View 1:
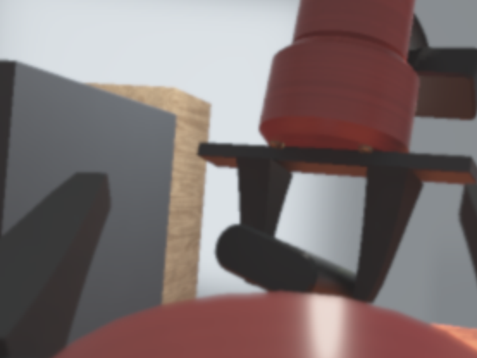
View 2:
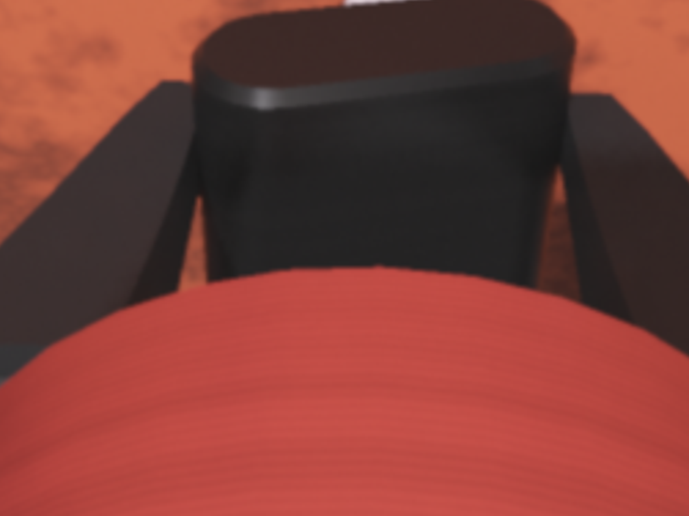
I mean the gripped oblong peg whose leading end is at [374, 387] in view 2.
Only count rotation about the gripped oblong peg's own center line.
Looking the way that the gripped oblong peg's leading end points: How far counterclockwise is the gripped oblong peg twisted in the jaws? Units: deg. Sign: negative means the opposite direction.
16

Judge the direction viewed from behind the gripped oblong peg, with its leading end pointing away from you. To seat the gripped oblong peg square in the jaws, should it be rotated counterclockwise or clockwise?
clockwise

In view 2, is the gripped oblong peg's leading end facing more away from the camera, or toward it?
away
